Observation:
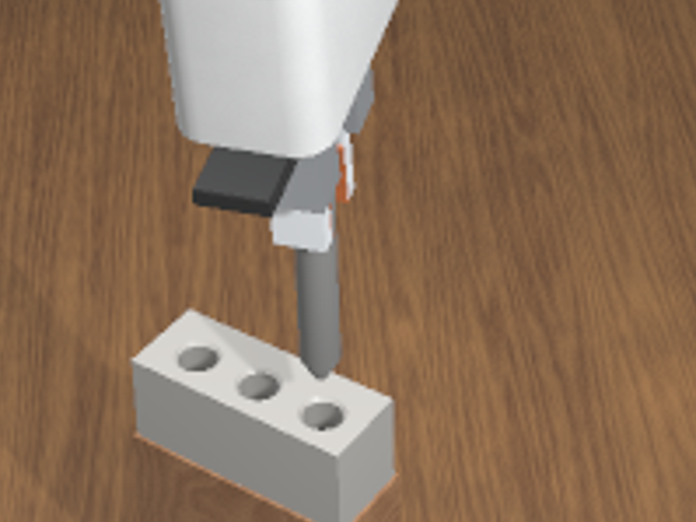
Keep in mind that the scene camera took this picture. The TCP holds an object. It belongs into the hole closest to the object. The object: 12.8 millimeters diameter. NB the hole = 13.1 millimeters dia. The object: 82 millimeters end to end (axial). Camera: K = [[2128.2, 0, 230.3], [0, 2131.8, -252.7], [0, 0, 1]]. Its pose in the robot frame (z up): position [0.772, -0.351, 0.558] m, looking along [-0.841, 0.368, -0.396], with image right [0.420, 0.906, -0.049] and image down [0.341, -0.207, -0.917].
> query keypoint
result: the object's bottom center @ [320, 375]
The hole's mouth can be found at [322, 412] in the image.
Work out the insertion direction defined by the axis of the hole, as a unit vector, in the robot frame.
[0.00, 0.00, -1.00]

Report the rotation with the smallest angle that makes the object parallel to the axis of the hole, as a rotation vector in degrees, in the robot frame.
[0, 0, 0]

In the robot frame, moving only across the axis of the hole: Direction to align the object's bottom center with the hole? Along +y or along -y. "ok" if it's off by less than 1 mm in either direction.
ok

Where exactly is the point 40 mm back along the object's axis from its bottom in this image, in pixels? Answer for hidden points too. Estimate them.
[316, 269]

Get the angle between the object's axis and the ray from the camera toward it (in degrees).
50°

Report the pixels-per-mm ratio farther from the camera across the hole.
2.2

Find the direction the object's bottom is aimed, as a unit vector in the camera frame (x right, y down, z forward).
[0.05, 0.92, 0.40]

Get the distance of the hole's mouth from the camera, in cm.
69.7 cm

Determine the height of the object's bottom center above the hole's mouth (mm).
14 mm

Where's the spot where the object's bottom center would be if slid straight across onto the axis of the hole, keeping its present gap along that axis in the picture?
[320, 375]

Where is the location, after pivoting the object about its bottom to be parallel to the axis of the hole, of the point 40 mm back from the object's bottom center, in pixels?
[316, 269]

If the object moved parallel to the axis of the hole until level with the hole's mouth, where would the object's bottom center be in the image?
[322, 413]
